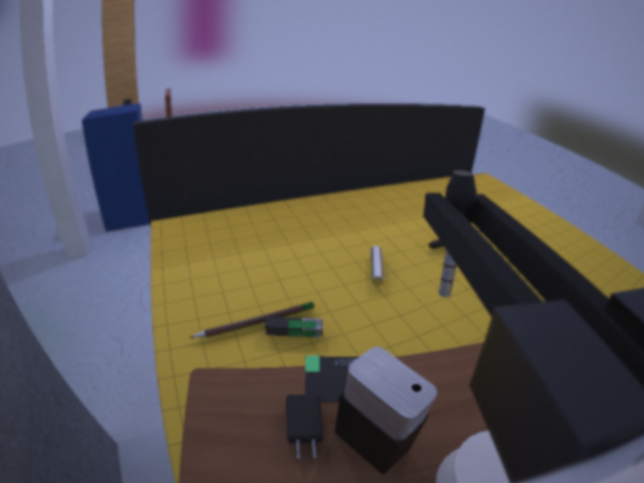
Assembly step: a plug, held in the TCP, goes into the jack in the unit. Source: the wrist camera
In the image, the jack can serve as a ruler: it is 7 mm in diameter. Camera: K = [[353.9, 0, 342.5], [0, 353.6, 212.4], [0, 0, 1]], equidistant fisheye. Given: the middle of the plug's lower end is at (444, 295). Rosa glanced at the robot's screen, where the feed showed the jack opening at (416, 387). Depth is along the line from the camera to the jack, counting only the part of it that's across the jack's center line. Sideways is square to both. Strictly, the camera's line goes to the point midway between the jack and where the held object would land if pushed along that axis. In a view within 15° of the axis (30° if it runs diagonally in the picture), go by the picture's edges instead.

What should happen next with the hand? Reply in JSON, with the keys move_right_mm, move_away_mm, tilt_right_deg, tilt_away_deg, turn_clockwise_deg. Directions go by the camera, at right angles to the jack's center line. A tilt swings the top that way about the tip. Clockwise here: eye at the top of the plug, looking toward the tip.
{"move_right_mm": 3.4, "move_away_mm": 2.4, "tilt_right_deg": 6, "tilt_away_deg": -7, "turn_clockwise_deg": 0}
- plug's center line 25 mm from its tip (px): (452, 247)
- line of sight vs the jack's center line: 36 degrees
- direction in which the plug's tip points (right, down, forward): [-0.03, 0.94, 0.35]
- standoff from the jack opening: 81.5 mm
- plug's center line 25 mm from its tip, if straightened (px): (457, 252)
